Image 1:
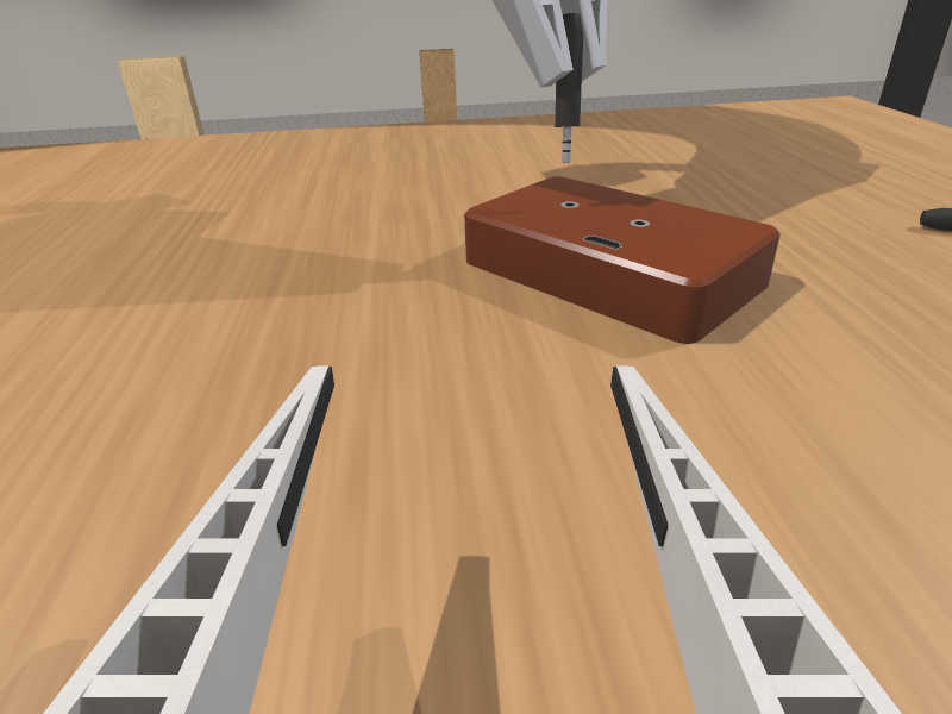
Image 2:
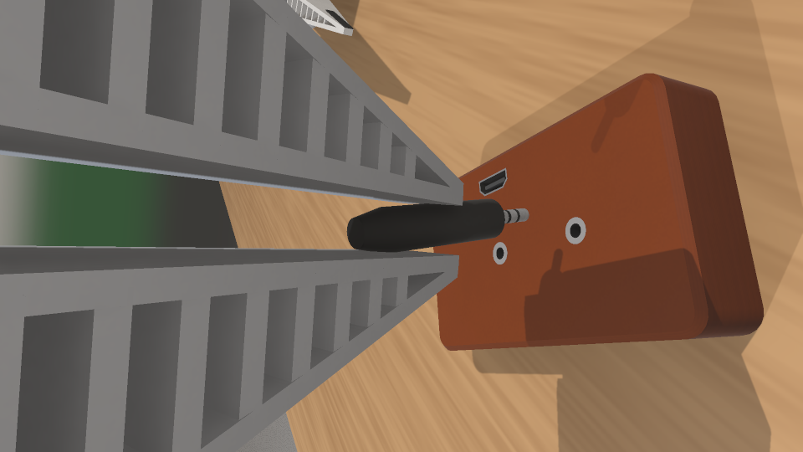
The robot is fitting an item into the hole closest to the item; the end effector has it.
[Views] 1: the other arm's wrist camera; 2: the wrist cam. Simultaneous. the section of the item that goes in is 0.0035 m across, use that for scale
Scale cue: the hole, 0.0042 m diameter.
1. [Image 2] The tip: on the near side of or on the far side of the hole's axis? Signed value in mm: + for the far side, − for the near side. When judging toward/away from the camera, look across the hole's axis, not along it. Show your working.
Image 2: tip at (524, 214), hole at (575, 230)
Image 1: tip at (566, 163), hole at (569, 204)
Let g be the gap along the axis, d the offset away from image 2's camera, and s the offset downward in image 2
s ≈ -3.3 mm
In image 2 it looks 13.2 mm out along the axis: 0.7 g + 0.72 d + 0.01 s = 13.2
In image 1 it looks 16.7 mm out along the axis: 0.94 g - 0.26 d + 0.2 s = 16.7
Solving: g = 18.6 mm, d = 0.3 mm
Final answer: +0.3

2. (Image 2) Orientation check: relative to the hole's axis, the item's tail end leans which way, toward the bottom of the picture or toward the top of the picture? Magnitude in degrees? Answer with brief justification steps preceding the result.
Tip at (524, 214)
50 mm back along its center line: (373, 231)
If it were straight, that would be at (352, 199)
The difference has a component of 29.7 px toward the bottom of the picture
At about 4.59 px/mm, that's 29.7 / 4.59 = 6.5 mm
Its tail end leans asin(6.5 / 50) = 7° that way, so its tip points toward the top of the picture
Final answer: down, 7 deg

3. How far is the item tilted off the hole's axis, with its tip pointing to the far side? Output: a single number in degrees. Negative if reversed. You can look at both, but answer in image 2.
+11
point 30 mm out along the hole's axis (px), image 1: (573, 132)
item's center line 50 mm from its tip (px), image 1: (570, 27)
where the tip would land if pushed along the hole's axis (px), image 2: (575, 219)
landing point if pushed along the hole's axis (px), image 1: (564, 206)

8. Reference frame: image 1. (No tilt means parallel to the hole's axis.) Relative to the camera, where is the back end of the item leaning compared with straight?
Away from the camera

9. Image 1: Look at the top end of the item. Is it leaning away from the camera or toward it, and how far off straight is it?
Away from the camera, 13 degrees
